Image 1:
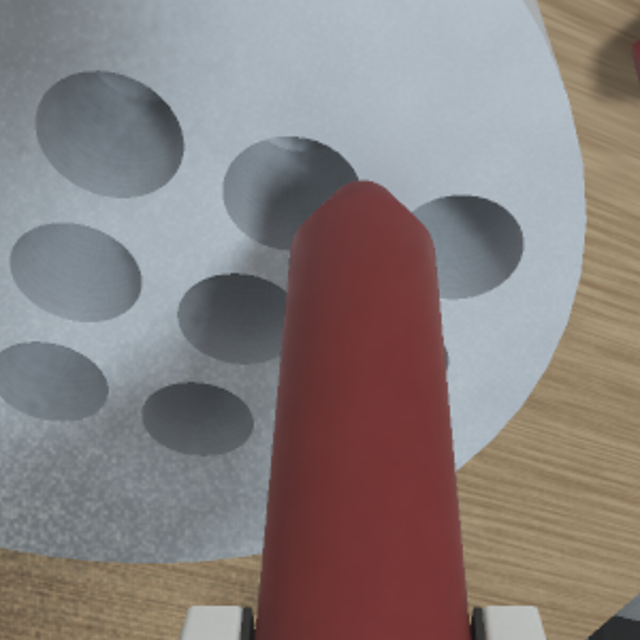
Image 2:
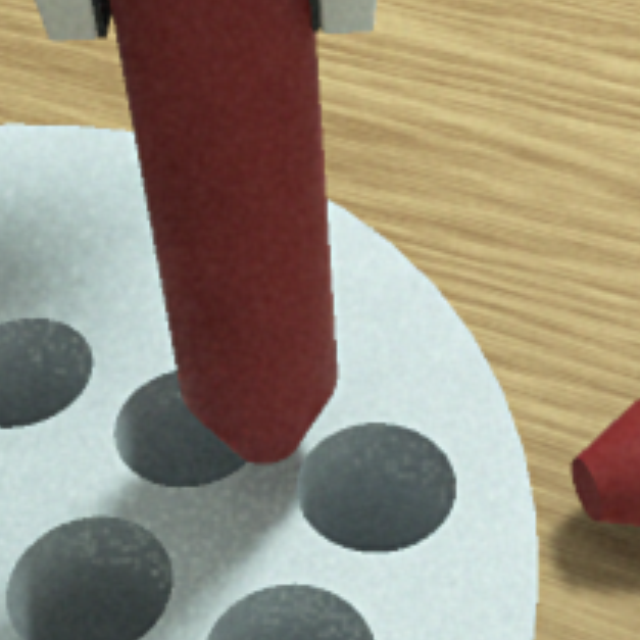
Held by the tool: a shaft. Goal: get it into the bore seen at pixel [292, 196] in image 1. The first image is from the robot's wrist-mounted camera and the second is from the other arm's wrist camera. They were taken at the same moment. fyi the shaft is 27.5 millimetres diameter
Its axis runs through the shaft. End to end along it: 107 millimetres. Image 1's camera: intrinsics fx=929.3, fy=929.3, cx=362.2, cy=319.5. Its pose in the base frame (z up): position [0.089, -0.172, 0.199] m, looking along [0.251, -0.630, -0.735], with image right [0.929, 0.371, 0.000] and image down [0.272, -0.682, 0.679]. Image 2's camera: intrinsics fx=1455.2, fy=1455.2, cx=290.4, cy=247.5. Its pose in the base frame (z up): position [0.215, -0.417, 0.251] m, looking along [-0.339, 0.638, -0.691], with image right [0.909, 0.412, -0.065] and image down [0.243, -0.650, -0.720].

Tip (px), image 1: [362, 207]
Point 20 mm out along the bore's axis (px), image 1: [286, 259]
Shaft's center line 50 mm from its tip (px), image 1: [362, 389]
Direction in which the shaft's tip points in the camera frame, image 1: [0.00, -0.68, 0.73]
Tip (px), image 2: [265, 435]
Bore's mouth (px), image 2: [189, 425]
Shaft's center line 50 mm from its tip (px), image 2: [241, 233]
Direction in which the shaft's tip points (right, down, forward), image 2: [0.07, 0.72, 0.69]
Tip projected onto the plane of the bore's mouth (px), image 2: [266, 435]
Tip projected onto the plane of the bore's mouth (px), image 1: [362, 206]
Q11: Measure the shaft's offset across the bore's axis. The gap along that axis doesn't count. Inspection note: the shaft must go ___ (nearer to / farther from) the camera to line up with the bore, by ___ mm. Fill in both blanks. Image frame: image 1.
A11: Nearer to, 2 mm
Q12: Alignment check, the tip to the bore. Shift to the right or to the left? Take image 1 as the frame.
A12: Left
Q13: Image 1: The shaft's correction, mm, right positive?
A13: -14 mm
